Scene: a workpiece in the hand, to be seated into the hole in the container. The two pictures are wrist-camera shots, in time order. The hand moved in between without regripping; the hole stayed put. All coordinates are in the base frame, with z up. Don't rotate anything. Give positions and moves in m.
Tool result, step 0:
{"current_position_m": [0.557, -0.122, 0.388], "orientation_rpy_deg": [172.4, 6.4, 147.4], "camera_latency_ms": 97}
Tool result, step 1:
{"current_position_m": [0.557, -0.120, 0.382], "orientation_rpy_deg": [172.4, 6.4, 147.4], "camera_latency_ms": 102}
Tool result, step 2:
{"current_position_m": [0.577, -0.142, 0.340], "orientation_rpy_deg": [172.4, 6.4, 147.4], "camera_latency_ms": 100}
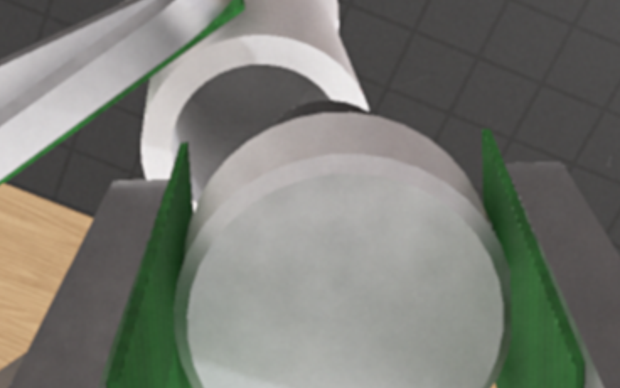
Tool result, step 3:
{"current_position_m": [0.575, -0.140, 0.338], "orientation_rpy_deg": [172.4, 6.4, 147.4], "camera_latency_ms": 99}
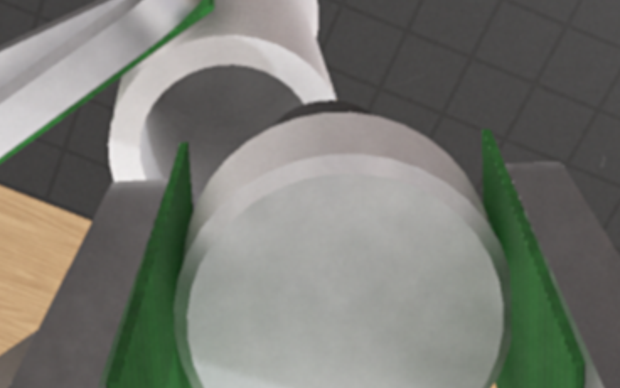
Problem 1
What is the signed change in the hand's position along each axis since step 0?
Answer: [0.018, -0.018, -0.050]
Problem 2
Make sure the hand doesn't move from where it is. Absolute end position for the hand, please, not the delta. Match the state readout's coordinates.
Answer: [0.575, -0.140, 0.338]
